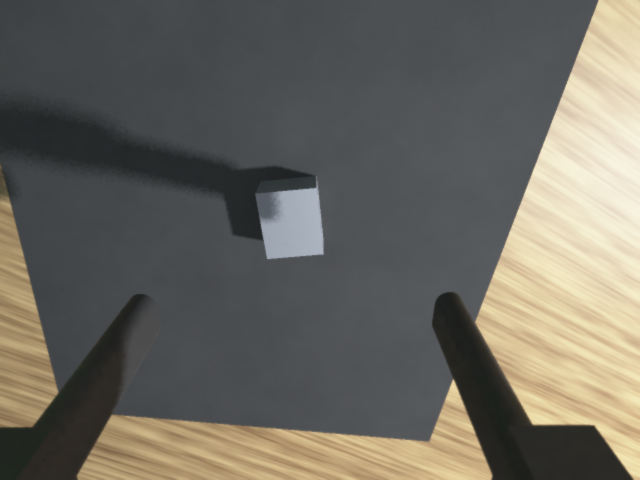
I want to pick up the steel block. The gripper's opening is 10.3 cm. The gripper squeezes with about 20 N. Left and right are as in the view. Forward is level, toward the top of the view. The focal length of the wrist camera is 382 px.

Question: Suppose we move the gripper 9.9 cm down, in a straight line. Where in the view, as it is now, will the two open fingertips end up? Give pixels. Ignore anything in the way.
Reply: (220, 212) and (389, 211)

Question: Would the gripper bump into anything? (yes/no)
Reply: yes

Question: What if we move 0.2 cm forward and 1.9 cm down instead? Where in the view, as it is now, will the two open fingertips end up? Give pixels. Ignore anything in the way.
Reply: (175, 280) and (421, 278)

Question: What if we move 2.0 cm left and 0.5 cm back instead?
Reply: (108, 323) and (377, 322)

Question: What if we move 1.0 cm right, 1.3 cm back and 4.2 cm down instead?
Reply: (218, 281) and (427, 280)

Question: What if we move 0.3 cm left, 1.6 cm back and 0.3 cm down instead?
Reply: (162, 340) and (418, 339)

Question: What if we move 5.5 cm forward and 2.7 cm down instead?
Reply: (159, 149) and (433, 146)

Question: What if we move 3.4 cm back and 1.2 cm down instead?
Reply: (184, 358) and (415, 357)

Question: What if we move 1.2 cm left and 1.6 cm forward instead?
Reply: (117, 277) and (404, 275)

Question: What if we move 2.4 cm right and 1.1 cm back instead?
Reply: (227, 336) and (491, 334)
